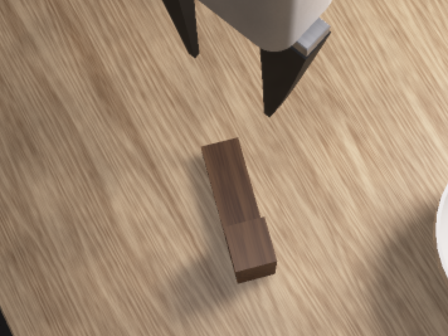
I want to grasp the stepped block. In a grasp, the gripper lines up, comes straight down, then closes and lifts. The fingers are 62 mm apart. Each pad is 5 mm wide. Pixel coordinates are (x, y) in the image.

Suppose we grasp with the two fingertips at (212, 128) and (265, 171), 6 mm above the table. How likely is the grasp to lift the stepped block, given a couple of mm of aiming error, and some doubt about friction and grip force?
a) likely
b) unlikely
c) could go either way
b
